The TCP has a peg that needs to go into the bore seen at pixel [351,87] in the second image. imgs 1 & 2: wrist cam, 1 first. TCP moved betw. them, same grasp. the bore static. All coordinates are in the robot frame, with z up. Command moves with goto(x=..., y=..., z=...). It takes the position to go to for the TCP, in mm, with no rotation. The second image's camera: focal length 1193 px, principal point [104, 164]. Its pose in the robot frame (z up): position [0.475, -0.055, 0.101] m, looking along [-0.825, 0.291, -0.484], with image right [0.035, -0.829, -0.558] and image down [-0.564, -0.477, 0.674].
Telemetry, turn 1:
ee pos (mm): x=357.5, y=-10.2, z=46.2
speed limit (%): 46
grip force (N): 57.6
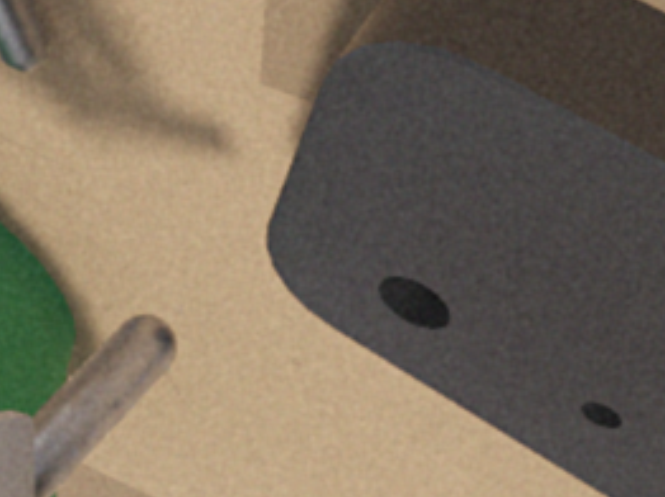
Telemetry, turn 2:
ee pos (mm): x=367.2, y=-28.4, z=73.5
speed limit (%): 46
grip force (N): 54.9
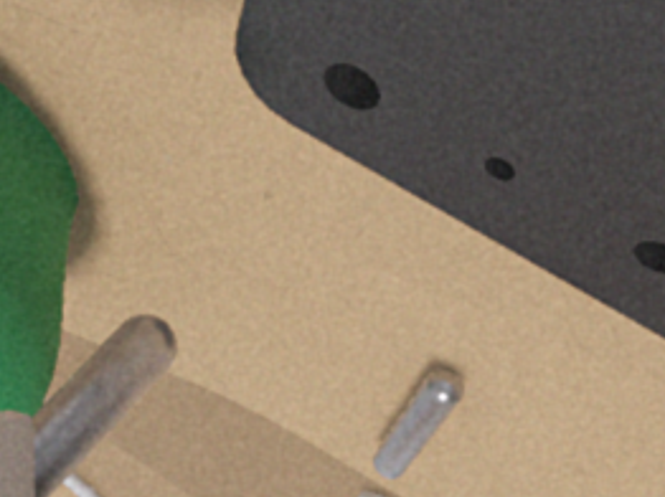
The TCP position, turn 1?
x=357.5, y=-10.2, z=46.2
